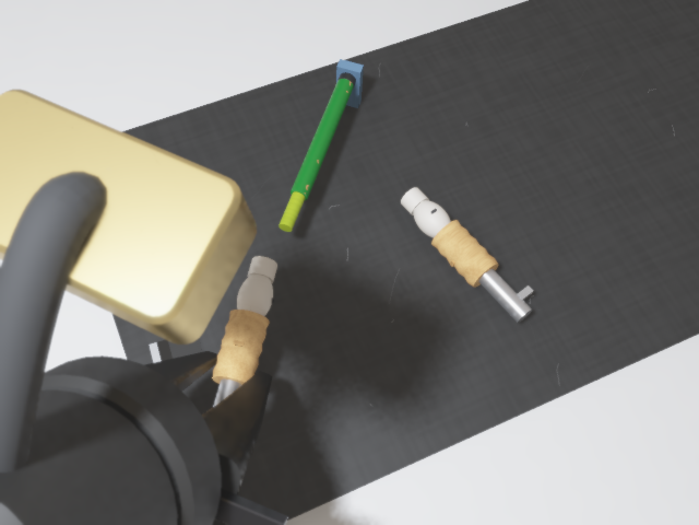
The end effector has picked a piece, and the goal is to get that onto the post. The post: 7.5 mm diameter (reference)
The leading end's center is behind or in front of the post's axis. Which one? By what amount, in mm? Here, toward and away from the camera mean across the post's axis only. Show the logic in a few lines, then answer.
Leading end at [265, 262], post at [285, 227]
Gap along the axis ≈ 27.0 mm
Pushed straight on, it lands at [283, 218]
Its miss has a component of 7.7 px toward the viewer
Scale that way ≈ 0.85 px/mm
Offset = 7.7 / 0.85 = 9.1 mm
Answer: in front, 9.1 mm

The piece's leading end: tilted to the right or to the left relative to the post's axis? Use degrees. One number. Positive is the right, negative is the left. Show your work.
Leading end at [265, 262]
50 mm back along its center line: [239, 353]
If it were straight, that would be at [227, 349]
The difference has a component of 12.4 px to the right
At about 2.08 px/mm, that's 12.4 / 2.08 = 6.0 mm
Its tail end leans asin(6.0 / 50) = 7° that way, so its leading end points to the left
Answer: -7
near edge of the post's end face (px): [286, 225]
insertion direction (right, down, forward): [0.31, -0.84, 0.44]
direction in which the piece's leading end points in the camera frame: [0.20, -0.88, 0.42]
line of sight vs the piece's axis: 66°
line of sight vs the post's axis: 63°
